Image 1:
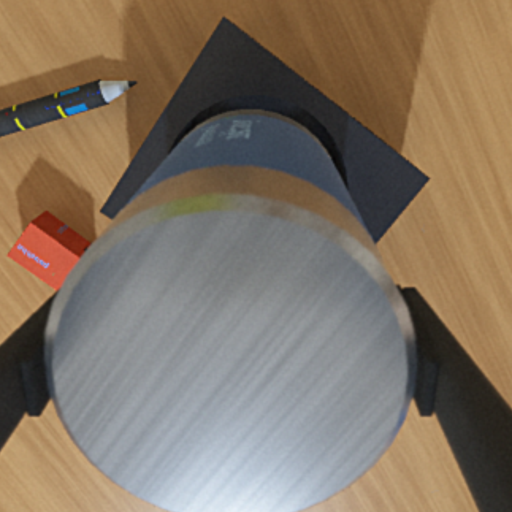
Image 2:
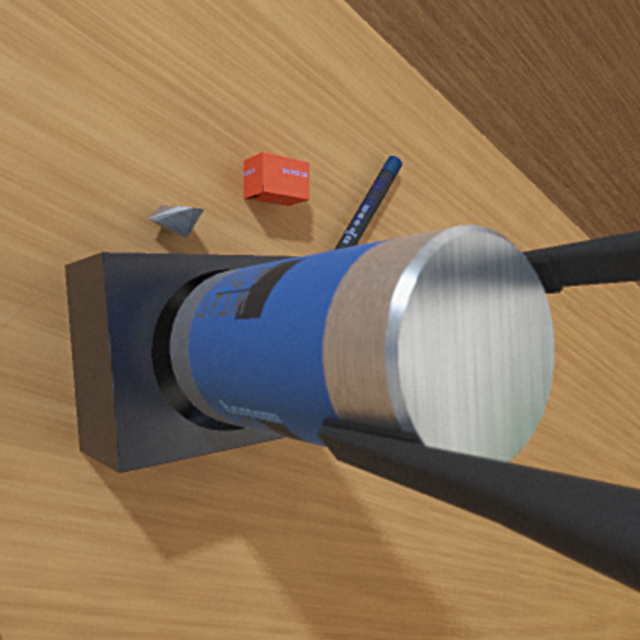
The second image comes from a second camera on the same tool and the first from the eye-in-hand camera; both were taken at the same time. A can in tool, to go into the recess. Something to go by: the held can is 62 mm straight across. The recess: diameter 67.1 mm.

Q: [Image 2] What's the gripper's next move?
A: It's lined up and straight, so guide it straight in.
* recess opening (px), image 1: (255, 192)
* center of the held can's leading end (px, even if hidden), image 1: (251, 201)
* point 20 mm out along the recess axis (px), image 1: (253, 205)
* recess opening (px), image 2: (233, 350)
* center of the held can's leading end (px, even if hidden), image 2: (244, 346)
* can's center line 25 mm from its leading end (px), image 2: (276, 347)
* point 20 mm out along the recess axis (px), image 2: (256, 351)
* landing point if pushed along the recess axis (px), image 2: (233, 346)
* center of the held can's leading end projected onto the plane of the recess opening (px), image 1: (251, 195)
